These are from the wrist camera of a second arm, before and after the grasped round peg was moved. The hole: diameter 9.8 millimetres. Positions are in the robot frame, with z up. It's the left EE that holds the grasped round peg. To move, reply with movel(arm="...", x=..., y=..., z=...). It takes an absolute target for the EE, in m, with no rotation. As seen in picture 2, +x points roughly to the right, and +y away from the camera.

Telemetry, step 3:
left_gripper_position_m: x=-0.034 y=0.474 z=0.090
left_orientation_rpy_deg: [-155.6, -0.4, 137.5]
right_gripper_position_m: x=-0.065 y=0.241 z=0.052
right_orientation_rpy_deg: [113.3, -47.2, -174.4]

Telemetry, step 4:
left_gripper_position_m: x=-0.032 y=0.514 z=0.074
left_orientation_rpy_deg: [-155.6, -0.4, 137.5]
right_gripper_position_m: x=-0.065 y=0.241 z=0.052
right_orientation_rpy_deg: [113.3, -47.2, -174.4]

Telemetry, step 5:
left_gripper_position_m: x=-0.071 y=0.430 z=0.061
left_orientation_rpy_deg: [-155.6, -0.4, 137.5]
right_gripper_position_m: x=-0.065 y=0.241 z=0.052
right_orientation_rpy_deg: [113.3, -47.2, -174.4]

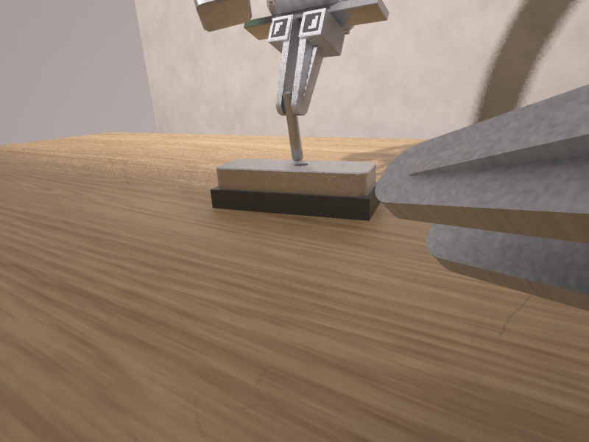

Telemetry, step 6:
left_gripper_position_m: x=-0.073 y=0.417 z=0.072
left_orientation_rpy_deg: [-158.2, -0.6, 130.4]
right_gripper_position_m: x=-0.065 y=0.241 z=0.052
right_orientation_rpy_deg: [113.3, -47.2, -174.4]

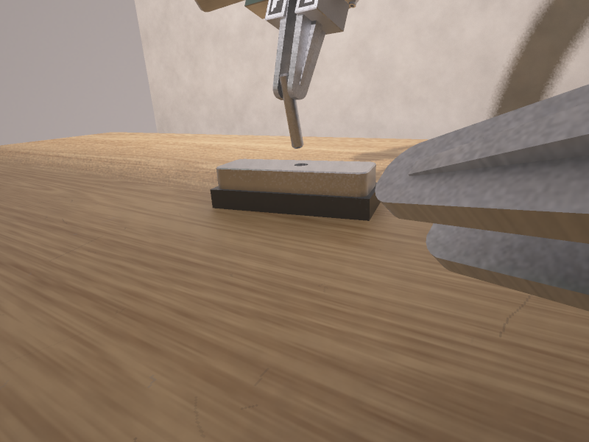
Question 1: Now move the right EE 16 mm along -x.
movel(arm="right", x=-0.081, y=0.241, z=0.052)

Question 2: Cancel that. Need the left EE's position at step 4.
x=-0.032 y=0.514 z=0.074
